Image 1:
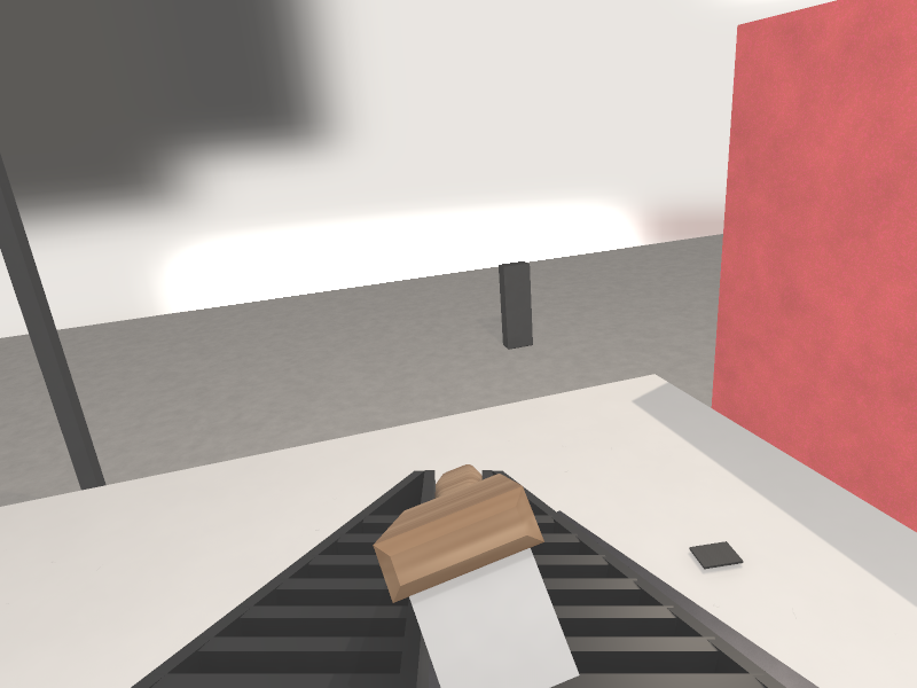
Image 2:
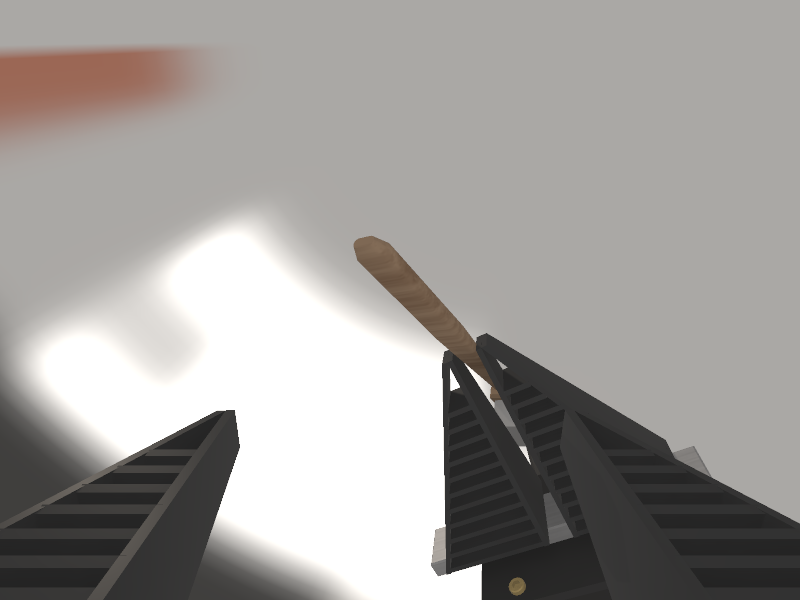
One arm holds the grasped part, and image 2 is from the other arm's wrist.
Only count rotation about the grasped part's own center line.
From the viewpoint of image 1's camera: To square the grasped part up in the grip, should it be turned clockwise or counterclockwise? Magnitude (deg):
21.0 deg clockwise

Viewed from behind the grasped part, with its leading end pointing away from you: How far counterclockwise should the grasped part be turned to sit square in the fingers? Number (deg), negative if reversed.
-21.0

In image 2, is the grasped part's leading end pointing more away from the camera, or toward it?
Toward

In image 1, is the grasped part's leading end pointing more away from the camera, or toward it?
Away

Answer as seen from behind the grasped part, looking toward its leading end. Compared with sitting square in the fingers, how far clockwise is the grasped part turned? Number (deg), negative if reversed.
-21.0
